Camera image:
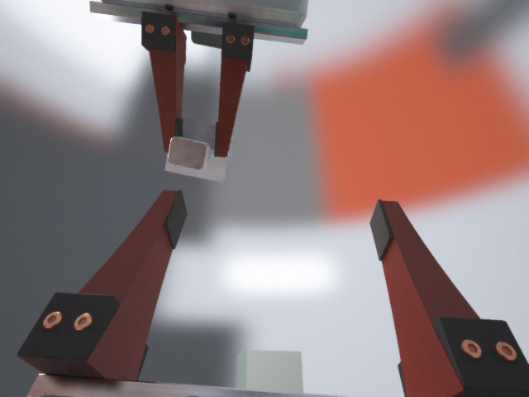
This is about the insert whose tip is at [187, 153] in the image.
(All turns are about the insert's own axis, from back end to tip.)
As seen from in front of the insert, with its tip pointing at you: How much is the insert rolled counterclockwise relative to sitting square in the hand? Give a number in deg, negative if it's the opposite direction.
-8

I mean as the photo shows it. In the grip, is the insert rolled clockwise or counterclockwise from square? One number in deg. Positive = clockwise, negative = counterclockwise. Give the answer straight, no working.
+8

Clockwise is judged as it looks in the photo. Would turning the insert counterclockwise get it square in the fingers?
Yes

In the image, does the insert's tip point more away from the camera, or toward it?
Toward
